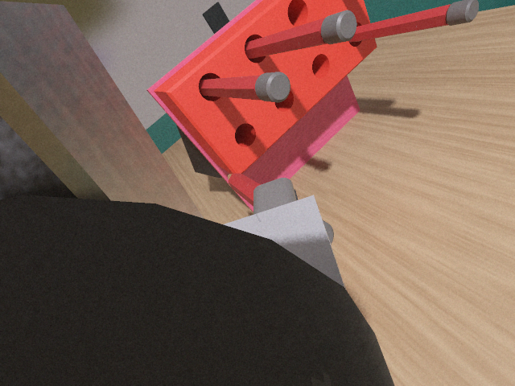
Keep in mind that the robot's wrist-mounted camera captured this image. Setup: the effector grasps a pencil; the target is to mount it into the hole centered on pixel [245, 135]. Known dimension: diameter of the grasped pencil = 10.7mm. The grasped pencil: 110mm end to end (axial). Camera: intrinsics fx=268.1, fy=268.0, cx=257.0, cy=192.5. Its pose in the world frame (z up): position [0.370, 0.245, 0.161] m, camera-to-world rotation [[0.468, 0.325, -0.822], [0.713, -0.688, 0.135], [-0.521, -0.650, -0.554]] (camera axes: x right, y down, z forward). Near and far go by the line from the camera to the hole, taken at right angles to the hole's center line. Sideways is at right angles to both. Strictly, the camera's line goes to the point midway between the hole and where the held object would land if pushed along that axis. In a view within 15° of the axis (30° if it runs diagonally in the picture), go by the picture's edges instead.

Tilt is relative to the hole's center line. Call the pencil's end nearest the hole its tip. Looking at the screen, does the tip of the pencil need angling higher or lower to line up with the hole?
Higher

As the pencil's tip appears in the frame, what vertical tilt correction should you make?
Tip tilted up

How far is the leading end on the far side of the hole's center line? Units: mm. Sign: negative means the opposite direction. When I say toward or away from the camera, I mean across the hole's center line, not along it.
-2.6

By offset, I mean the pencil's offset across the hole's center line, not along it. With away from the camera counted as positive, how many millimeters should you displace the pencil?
2.6 mm

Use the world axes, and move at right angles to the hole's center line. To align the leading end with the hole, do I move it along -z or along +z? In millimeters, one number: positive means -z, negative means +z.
-9.1
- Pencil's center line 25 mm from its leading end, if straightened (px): (243, 186)
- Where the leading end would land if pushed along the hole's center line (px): (223, 172)

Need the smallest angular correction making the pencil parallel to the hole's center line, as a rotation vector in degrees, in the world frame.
[0, 10, 2]

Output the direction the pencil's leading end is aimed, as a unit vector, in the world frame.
[-0.99, 0.03, -0.17]
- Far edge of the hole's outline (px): (254, 140)
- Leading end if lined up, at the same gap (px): (250, 137)

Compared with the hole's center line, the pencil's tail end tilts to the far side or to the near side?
Near side

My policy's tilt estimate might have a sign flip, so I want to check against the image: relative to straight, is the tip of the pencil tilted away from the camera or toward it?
The tip is tilted away from the camera.
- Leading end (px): (227, 175)
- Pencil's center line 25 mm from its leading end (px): (238, 182)
